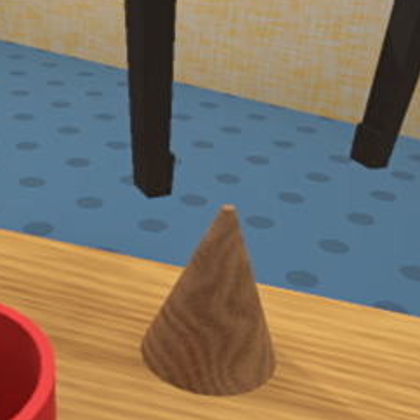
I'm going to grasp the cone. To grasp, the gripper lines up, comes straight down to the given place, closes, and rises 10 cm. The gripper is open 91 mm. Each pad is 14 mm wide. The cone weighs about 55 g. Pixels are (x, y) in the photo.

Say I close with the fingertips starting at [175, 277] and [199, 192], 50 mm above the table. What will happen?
A finger catches its edge, and pushes it aside.
